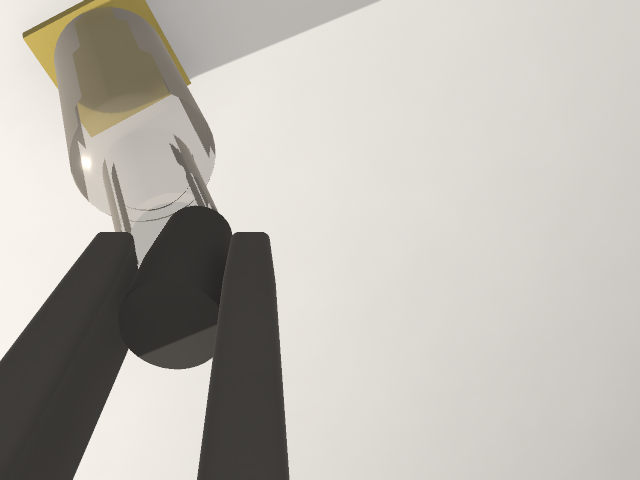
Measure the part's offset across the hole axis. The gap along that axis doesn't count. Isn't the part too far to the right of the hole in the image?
Yes
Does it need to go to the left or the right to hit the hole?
left
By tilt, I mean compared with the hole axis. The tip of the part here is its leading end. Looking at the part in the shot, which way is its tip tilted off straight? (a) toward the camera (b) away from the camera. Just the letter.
b
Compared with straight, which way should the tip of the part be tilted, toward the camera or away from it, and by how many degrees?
Toward the camera, 8°
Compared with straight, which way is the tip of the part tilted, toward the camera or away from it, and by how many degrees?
Away from the camera, 8°
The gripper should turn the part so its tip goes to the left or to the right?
So the tip goes to the left.
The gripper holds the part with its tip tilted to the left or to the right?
The tip is tilted to the right.
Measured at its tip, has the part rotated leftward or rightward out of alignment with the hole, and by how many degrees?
Rightward, 18°
